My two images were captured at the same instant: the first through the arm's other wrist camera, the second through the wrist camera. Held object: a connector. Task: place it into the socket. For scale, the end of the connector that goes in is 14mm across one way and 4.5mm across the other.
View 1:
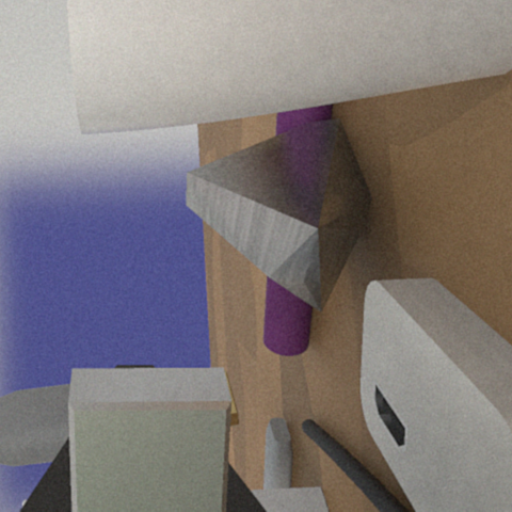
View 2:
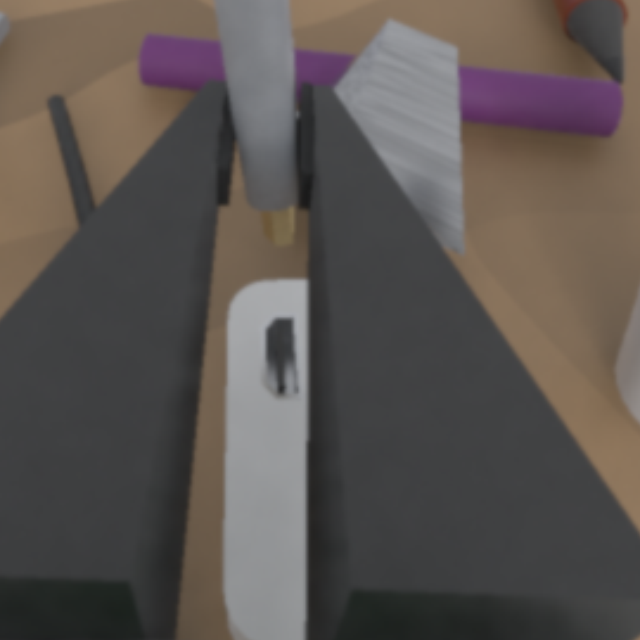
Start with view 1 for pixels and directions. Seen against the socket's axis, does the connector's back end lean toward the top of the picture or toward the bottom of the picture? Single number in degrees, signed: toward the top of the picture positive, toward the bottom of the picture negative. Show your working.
Tip at [232, 400]
30 mm back along its center line: [81, 418]
If it were straight, that would be at [79, 406]
The difference has a component of 12.0 px toward the bottom of the picture
At about 5.34 px/mm, that's 12.0 / 5.34 = 2.2 mm
Its back end leans asin(2.2 / 30) = 4° that way, so its tip points toward the top of the picture
Answer: -4

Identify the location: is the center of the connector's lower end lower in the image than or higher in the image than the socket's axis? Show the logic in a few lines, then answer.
Tip at [232, 400], socket at [389, 417]
Gap along the axis ≈ 27.5 mm
Pushed straight in, it lands at [373, 393]
Its miss has a component of 24.5 px toward the top of the picture
Scale that way ≈ 5.56 px/mm
Offset = 24.5 / 5.56 = 4.4 mm
Answer: higher

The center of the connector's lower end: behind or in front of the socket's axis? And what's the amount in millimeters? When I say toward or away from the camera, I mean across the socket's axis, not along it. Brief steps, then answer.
View 1: tip at [232, 400], socket at [389, 417]
View 2: tip at [279, 211], socket at [280, 354]
Let g be the gap along the axis, d the offset away from view 1's camera, and s the offset downward in view 1
s ≈ -4.4 mm
In view 1 it looks 28.3 mm out along the axis: 0.95 g + 0.32 d + 0.01 s = 28.3
In view 2 it looks -0.6 mm across the axis (right is positive): -0.59 d - 0.81 s = -0.6
Solving: g = 27.5 mm, d = 7.1 mm
Answer: 7.1 mm behind

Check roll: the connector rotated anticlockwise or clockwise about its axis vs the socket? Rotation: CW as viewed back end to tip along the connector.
clockwise

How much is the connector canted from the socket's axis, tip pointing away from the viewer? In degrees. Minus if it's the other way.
-3

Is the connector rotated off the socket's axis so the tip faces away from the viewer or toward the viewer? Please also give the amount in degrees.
3° toward
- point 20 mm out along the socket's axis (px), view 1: [280, 422]
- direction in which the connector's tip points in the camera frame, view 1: [0.99, -0.13, -0.02]
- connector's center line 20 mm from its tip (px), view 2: [267, 113]
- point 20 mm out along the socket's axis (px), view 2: [282, 283]
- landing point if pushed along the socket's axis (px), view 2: [278, 313]

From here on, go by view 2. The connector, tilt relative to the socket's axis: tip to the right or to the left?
right
